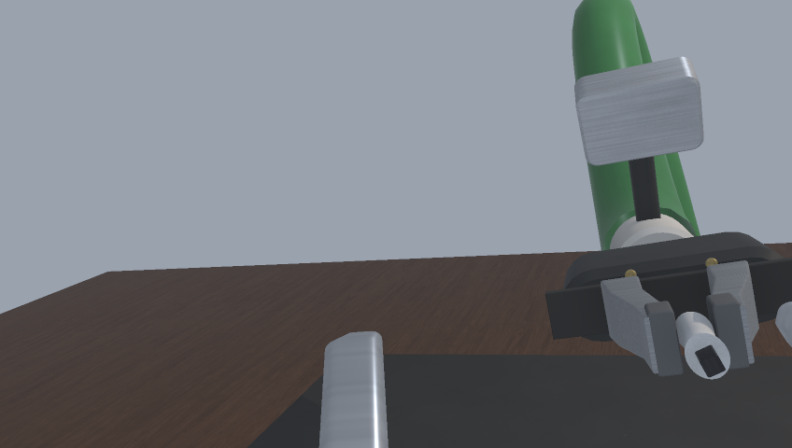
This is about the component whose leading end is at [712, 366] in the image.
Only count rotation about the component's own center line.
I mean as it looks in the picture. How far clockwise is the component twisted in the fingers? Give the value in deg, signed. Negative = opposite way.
-19
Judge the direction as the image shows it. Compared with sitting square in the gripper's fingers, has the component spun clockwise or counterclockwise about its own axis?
counterclockwise
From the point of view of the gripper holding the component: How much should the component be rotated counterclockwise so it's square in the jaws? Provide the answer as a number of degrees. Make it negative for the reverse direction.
19
